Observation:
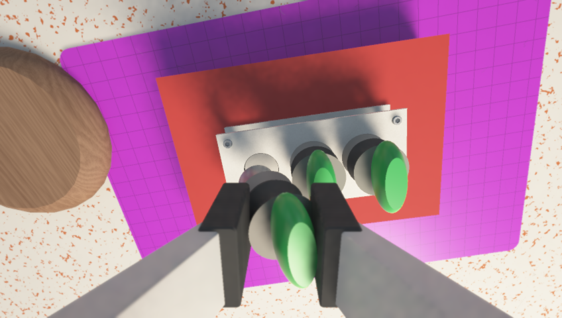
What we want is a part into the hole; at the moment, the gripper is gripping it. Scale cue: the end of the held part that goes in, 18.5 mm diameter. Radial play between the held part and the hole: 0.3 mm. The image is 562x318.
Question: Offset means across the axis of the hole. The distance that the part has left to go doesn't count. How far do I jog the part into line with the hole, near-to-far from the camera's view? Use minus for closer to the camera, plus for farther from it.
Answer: -1.0 mm
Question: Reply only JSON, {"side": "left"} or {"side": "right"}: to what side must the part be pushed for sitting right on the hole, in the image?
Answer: {"side": "right"}
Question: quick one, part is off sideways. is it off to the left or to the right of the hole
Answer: to the left
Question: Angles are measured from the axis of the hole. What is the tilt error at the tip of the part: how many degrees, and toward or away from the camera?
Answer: 5° away from the camera
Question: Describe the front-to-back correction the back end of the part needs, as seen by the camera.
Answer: Leaning away from the camera
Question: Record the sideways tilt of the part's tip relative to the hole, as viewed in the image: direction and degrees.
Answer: Left, 18°
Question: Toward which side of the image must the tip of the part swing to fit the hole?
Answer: Right
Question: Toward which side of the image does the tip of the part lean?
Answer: Left
